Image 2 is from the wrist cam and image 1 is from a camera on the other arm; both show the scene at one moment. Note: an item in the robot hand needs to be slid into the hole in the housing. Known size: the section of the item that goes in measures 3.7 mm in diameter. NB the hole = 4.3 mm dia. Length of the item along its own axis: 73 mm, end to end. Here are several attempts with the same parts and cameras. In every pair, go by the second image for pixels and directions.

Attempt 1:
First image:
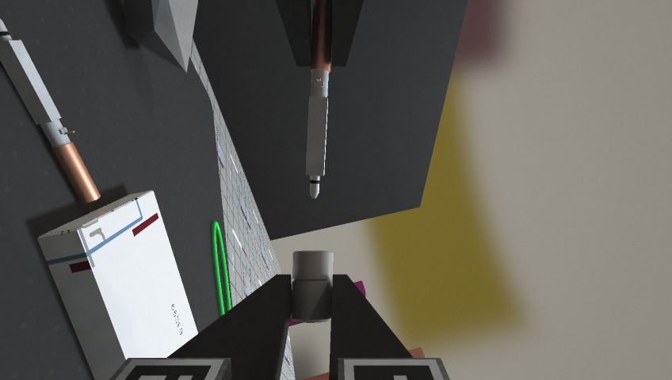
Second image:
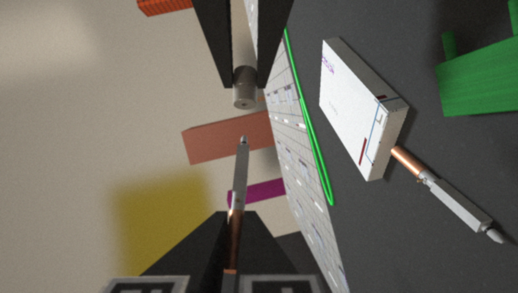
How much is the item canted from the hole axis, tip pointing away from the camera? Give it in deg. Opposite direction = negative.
+21
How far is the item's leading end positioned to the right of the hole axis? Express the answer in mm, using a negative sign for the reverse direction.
-0.1
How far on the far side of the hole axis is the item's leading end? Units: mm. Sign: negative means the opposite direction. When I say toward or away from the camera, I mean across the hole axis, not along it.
-1.4
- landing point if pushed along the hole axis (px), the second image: (244, 103)
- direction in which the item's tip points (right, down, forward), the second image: [0.04, -0.79, 0.61]

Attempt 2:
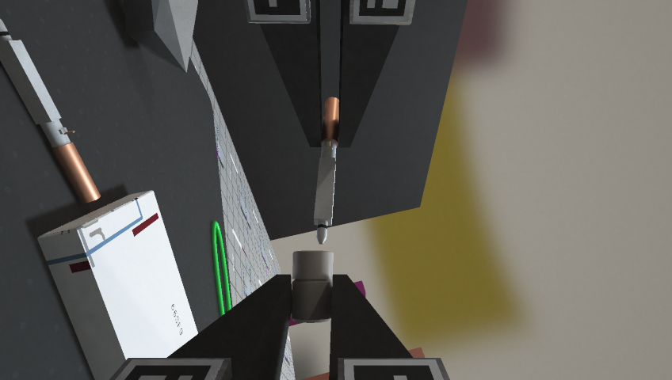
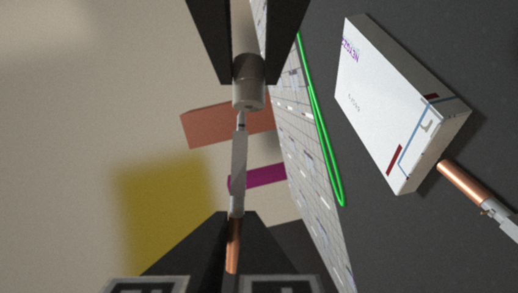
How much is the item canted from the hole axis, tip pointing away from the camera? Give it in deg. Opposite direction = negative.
-17
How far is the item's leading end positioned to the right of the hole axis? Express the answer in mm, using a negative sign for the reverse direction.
-3.1
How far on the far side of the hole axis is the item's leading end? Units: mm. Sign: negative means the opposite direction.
-2.5
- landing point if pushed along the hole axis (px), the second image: (241, 104)
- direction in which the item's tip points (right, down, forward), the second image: [0.05, -1.00, -0.07]

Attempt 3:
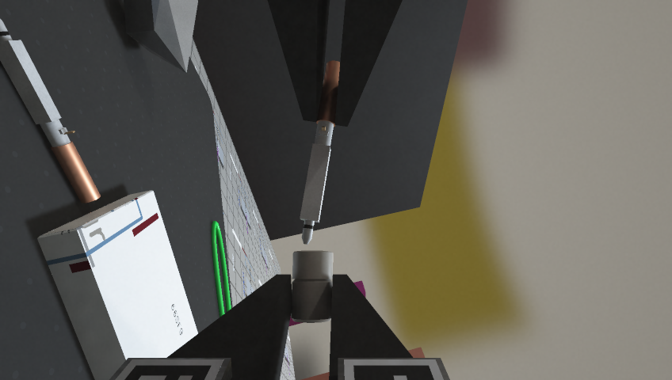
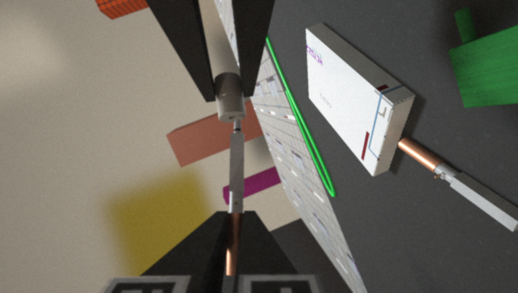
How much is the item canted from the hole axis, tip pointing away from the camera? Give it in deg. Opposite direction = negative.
+3
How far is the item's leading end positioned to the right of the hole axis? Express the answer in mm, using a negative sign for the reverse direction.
+2.6
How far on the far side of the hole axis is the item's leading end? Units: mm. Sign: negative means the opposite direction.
-3.3
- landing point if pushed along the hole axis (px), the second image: (237, 114)
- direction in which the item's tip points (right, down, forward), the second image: [-0.01, -0.95, 0.31]

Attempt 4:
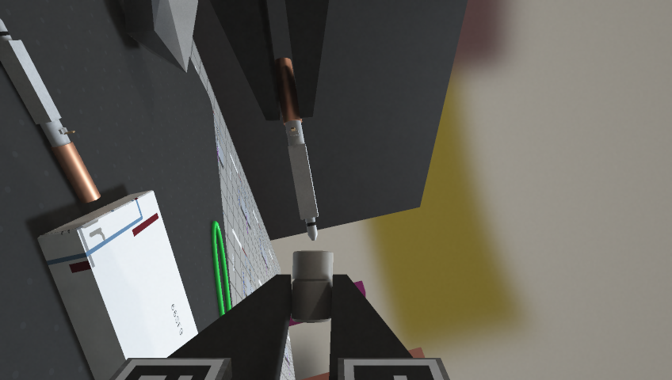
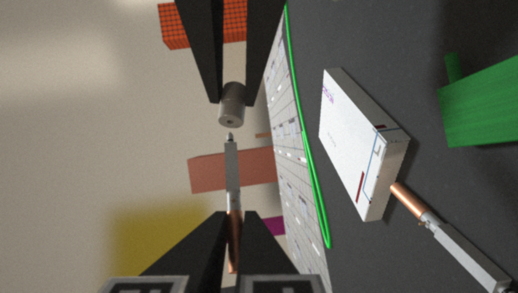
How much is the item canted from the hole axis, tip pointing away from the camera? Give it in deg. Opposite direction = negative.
+12
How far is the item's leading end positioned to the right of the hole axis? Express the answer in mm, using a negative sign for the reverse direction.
+0.6
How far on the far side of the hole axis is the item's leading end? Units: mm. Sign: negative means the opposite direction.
+3.8
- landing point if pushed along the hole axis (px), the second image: (231, 125)
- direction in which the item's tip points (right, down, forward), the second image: [-0.11, -0.82, 0.56]

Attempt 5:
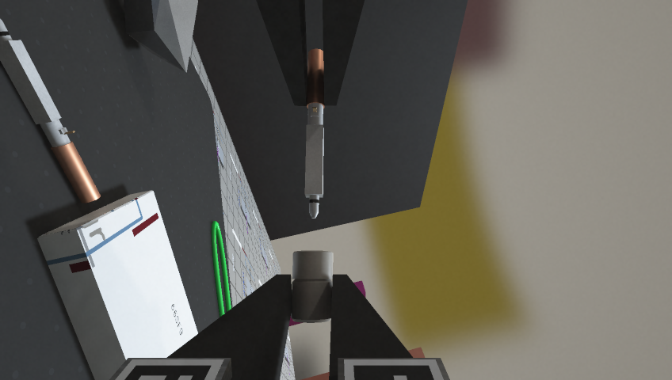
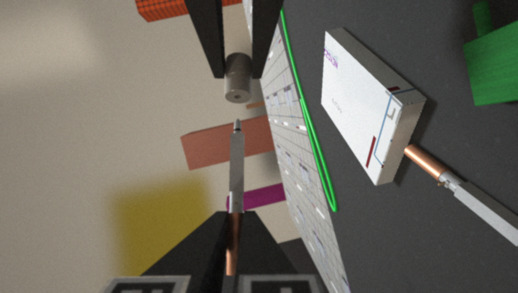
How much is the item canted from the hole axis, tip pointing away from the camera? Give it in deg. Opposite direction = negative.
0
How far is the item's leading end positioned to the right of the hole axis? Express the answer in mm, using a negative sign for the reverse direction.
0.0
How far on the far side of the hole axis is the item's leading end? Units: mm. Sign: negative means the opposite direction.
0.0
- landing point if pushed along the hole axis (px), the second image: (238, 97)
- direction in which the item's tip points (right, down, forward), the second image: [-0.01, -0.95, 0.31]
